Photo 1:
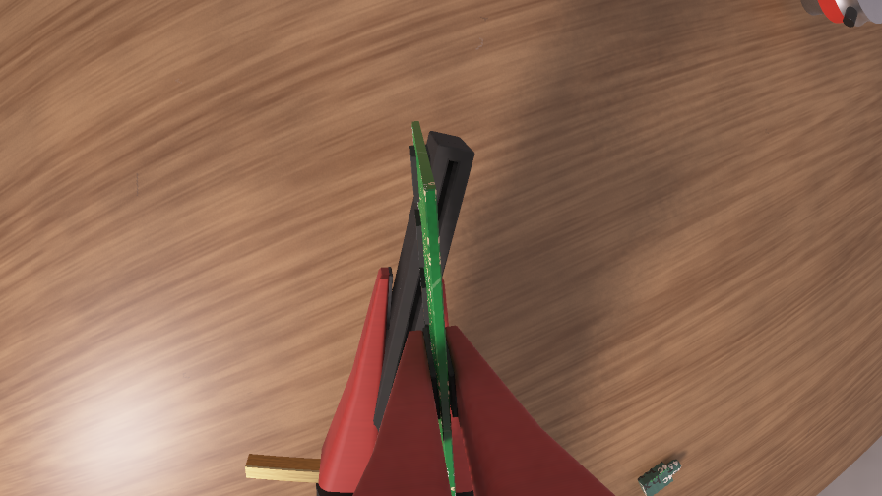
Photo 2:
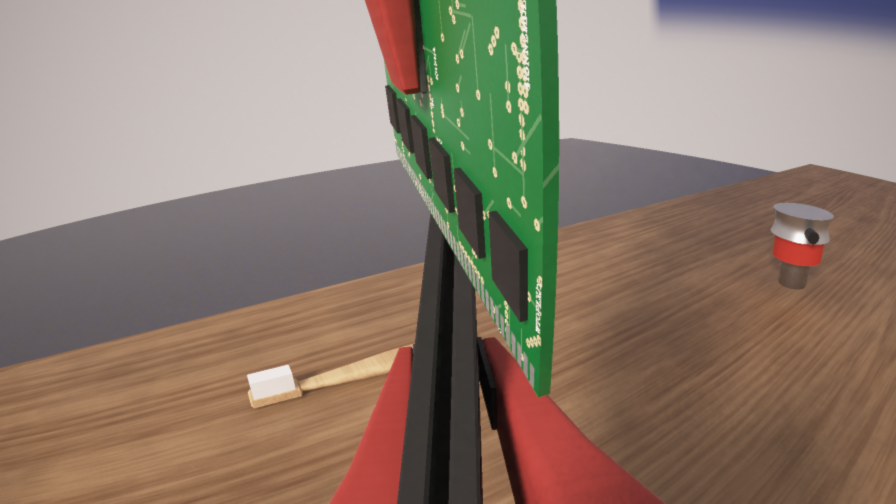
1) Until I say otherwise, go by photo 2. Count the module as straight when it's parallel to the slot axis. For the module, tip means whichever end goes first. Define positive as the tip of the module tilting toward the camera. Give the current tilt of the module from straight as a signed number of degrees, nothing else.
-4

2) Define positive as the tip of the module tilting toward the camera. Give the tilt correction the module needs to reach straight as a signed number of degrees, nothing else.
4

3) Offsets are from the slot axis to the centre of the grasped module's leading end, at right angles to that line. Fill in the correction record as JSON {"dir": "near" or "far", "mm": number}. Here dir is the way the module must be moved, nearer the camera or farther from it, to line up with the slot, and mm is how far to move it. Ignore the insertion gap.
{"dir": "near", "mm": 11.2}

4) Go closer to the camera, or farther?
Closer.

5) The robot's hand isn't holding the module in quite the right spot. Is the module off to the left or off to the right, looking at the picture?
It's off to the right.

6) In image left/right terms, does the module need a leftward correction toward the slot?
Yes

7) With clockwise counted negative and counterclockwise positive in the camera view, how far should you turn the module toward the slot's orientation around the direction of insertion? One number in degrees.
-17°
